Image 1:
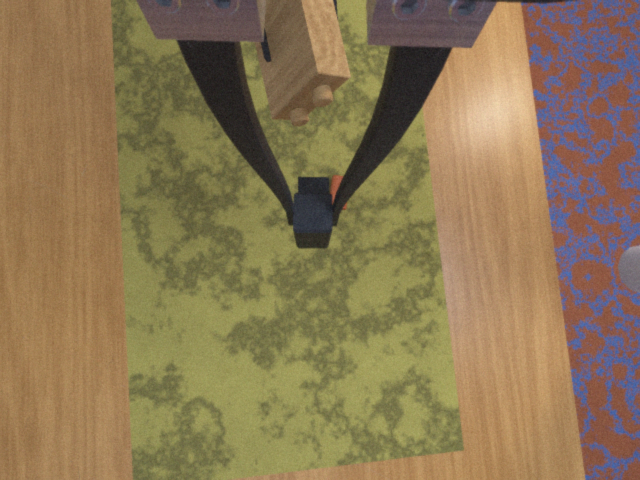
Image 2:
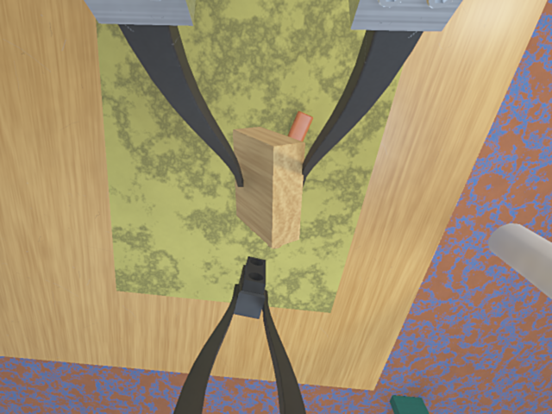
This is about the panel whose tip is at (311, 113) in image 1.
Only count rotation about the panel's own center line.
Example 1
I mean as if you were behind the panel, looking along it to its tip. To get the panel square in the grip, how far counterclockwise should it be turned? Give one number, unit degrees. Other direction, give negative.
-31.7

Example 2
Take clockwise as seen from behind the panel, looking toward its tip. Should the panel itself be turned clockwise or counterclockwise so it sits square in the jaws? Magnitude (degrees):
Clockwise, 31.7°

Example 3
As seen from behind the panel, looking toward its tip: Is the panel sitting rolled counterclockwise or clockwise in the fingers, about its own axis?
Counterclockwise

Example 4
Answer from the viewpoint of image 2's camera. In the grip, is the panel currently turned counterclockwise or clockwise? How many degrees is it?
Counterclockwise, 31.7°

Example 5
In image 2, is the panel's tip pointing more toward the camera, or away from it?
Away
